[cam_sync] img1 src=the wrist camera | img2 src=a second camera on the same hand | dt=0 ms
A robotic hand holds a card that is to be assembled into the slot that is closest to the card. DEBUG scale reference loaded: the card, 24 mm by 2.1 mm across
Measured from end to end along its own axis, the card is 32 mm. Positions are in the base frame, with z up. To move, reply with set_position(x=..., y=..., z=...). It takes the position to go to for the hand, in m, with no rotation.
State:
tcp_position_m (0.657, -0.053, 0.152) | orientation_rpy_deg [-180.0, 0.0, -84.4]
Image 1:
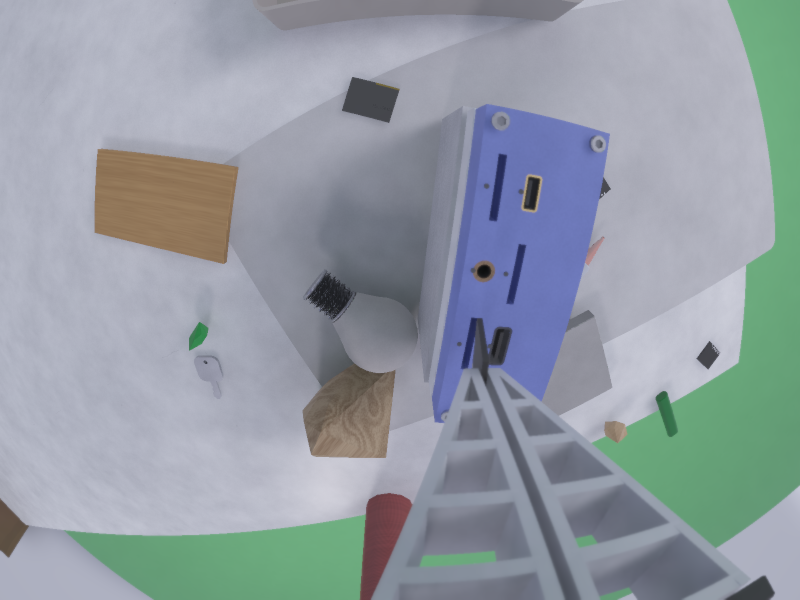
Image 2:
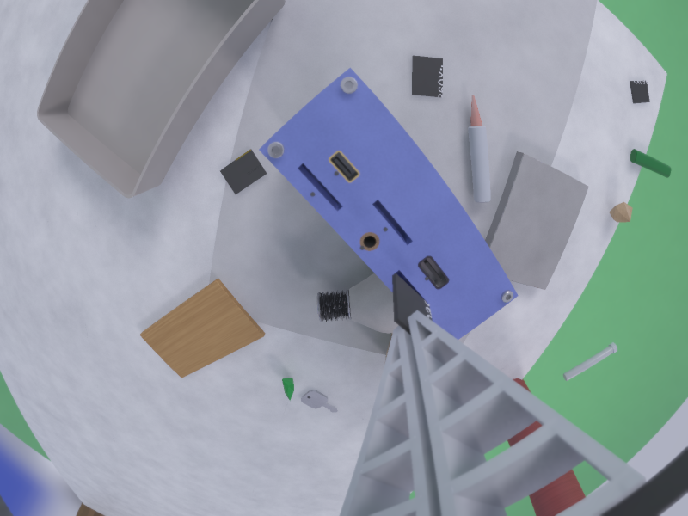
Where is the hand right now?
(0.657, -0.053, 0.152)

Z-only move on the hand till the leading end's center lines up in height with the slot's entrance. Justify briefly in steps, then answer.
Now at (0.657, -0.053, 0.152)
Move by (0.000, 0.000, -0.008)
x: 0.657 + 0.000 = 0.657
y: -0.053 + 0.000 = -0.053
z: 0.152 - 0.008 = 0.144
Answer: set_position(x=0.657, y=-0.053, z=0.144)
